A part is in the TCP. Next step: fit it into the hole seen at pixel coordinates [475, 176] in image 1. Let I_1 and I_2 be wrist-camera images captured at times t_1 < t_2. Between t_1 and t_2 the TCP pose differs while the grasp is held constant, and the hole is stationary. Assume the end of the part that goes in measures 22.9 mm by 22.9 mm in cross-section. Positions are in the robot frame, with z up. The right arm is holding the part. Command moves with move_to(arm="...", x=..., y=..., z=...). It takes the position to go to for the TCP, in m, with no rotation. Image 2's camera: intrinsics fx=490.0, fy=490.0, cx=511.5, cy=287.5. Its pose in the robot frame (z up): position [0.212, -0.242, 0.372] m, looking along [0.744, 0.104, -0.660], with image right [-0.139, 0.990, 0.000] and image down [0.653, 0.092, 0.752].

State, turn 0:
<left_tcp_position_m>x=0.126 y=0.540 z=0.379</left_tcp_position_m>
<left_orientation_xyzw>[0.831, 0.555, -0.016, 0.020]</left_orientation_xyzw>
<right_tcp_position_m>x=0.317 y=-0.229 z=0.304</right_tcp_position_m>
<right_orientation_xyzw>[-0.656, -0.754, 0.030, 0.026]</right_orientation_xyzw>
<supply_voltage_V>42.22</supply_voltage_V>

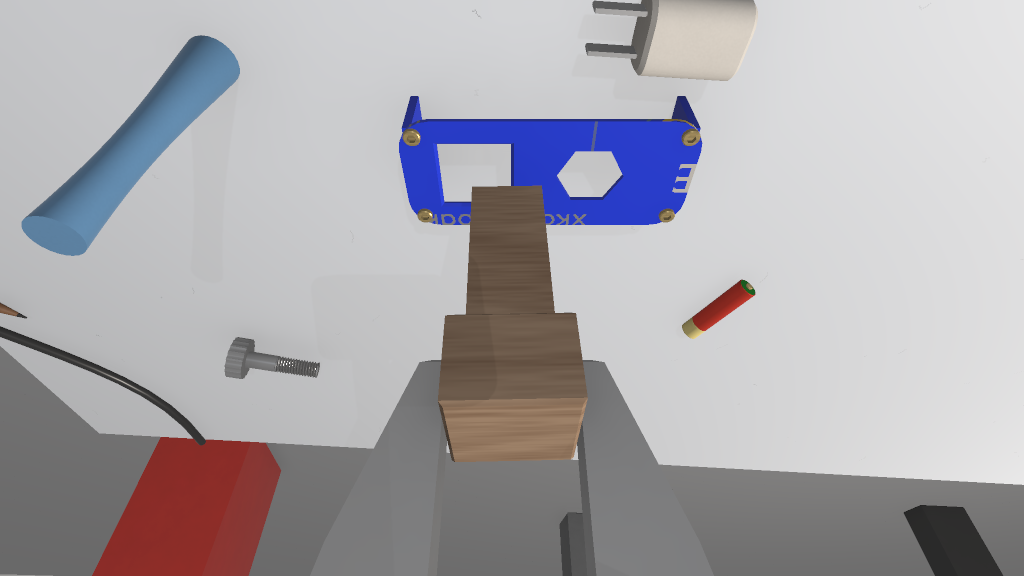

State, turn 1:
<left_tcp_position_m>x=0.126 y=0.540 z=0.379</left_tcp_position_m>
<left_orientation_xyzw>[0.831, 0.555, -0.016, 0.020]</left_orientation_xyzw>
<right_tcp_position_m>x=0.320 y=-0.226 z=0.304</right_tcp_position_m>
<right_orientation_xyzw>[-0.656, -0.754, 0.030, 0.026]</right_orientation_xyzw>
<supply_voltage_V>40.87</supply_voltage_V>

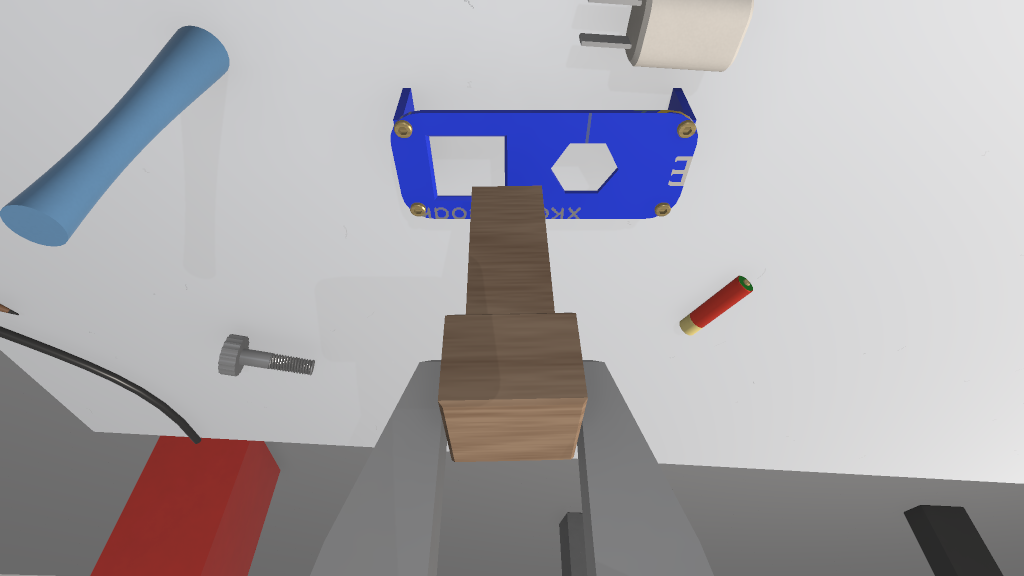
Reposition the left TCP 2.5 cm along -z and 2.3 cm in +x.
move_to(arm="left", x=0.149, y=0.540, z=0.354)
